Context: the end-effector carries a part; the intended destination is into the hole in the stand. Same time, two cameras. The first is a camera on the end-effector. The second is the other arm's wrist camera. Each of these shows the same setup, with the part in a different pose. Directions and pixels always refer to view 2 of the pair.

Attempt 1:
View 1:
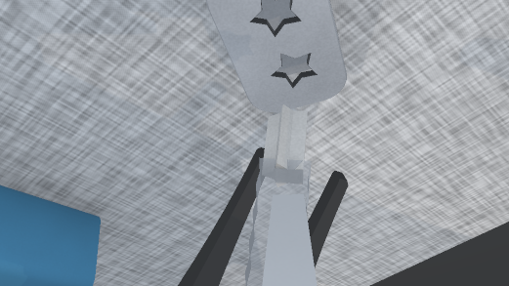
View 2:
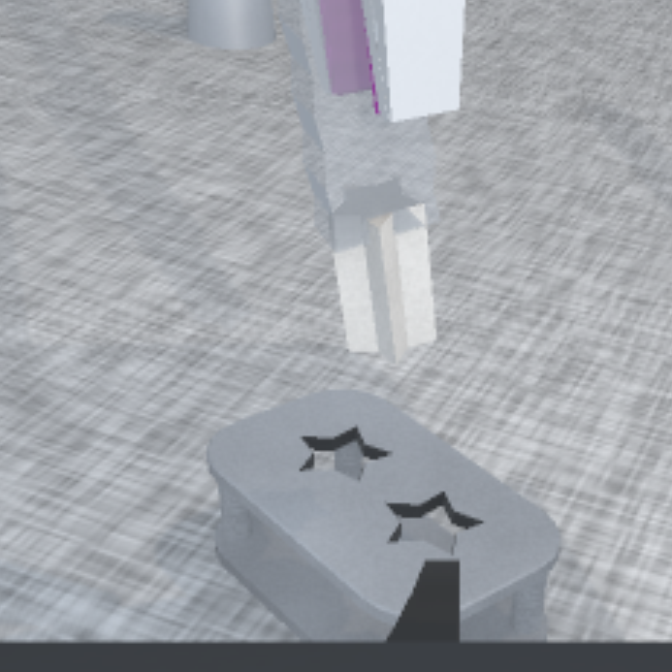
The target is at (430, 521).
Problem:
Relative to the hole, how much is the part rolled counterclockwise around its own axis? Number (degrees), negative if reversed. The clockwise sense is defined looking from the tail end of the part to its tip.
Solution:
-15

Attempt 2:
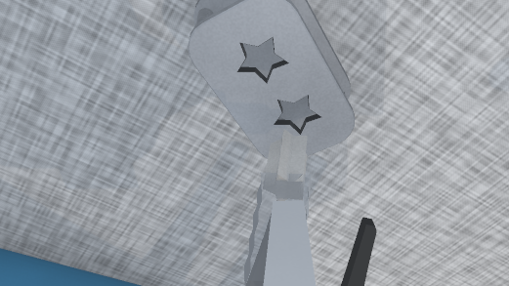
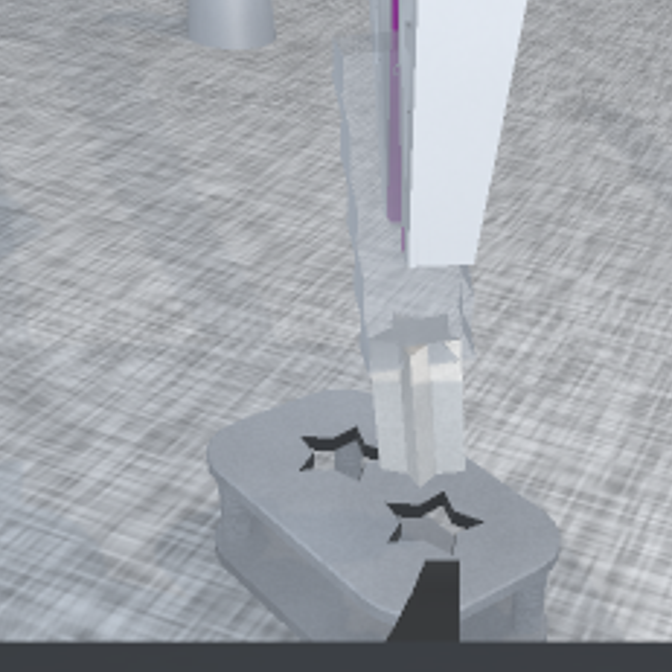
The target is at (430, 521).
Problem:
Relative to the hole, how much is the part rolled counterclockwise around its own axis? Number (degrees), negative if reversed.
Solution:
-28

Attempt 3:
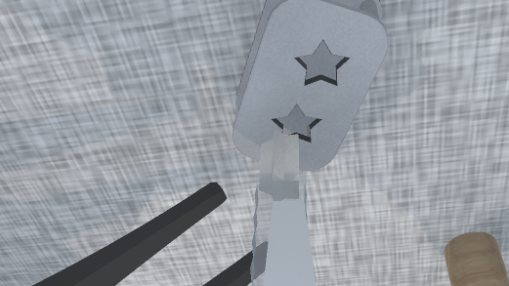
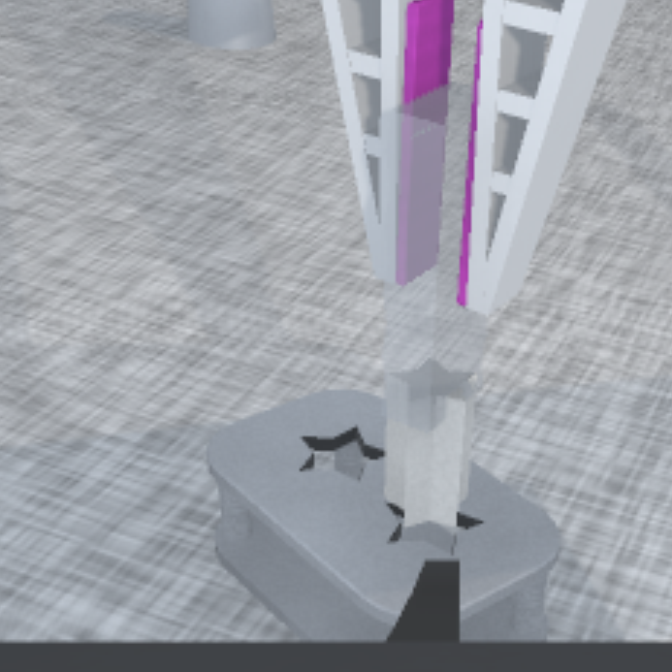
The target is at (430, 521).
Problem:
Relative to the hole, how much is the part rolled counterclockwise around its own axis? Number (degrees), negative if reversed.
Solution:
19

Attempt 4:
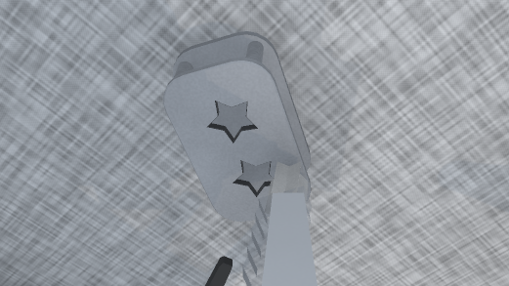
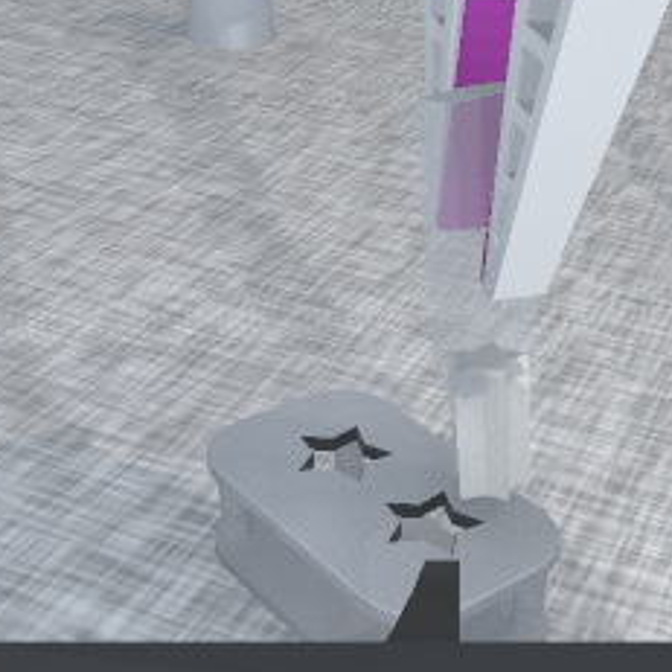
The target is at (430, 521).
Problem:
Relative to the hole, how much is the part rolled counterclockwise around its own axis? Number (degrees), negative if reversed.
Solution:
3

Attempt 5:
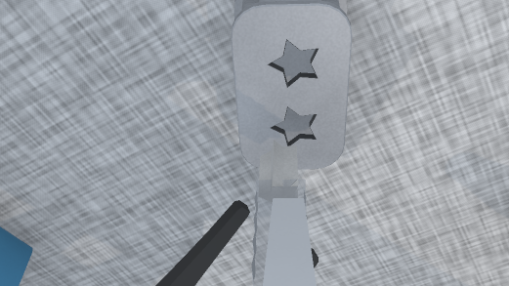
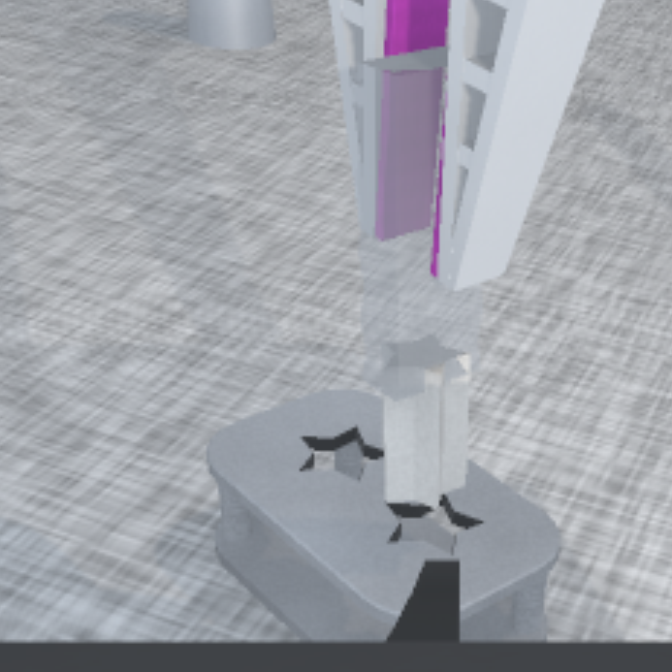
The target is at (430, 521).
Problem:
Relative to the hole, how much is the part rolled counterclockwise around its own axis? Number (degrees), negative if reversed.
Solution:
0
